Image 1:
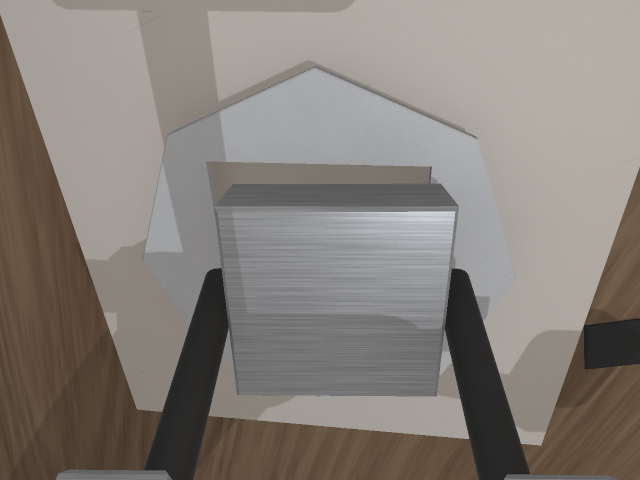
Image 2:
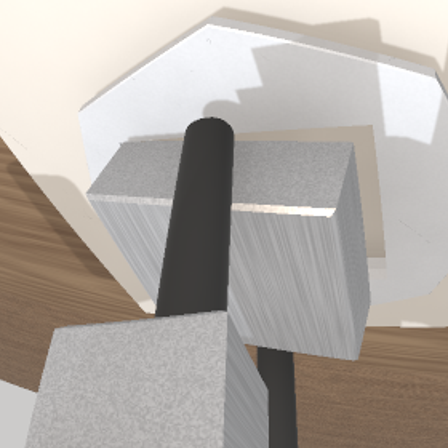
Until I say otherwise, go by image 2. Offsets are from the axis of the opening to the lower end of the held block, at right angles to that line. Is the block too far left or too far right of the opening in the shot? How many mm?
Left, 2.2 mm
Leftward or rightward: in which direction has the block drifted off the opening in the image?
Leftward
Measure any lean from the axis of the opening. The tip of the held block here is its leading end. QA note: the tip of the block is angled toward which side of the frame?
Right
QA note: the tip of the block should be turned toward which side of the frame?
Left
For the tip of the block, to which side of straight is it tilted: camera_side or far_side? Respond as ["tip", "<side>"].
["tip", "far_side"]
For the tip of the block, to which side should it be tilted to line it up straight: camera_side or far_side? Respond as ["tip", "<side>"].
["tip", "camera_side"]
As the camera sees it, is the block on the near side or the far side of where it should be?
the near side
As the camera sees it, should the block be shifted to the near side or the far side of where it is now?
the far side
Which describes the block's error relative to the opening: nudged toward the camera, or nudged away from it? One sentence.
It's nudged toward the camera.
